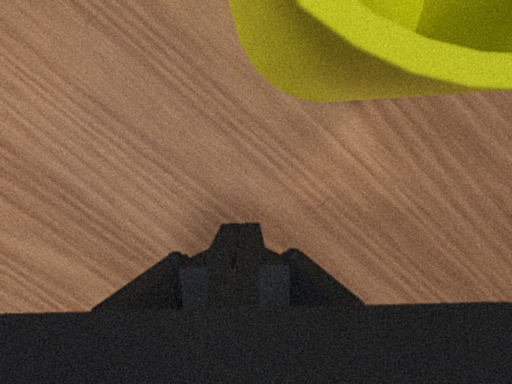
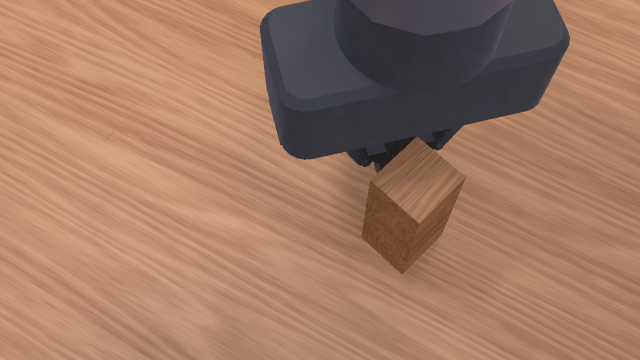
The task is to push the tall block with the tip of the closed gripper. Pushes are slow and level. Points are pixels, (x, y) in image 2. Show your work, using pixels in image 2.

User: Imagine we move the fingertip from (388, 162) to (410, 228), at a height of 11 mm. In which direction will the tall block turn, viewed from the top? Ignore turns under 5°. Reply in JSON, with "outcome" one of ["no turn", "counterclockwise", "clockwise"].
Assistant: Center of mass: (409, 209)
Looking along the push, its line passes 4 mm left of the center of mass.
The fingertip meets that side 31° from head-on, so it slides along it, and the force ends up left of the center of mass.
That turns it clockwise.
Answer: {"outcome": "clockwise"}
